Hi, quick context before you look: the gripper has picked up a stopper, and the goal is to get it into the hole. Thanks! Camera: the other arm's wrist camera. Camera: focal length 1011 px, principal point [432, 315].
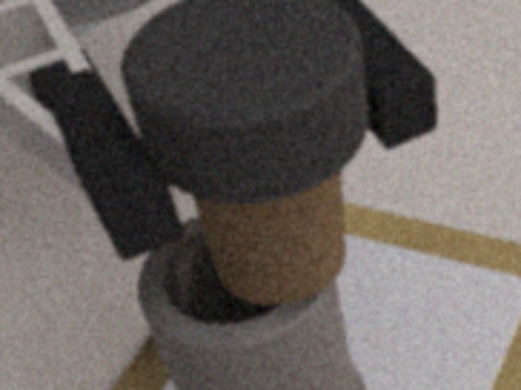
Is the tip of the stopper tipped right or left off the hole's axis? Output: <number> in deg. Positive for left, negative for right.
2

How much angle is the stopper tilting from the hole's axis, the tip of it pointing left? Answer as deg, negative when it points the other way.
2
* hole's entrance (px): [234, 269]
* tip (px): [281, 256]
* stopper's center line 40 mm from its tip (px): [242, 53]
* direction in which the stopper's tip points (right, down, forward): [0.02, 0.66, 0.75]
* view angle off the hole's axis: 45°
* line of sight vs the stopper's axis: 45°
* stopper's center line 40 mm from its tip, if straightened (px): [232, 56]
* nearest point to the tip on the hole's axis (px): [231, 260]
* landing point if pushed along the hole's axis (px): [283, 265]
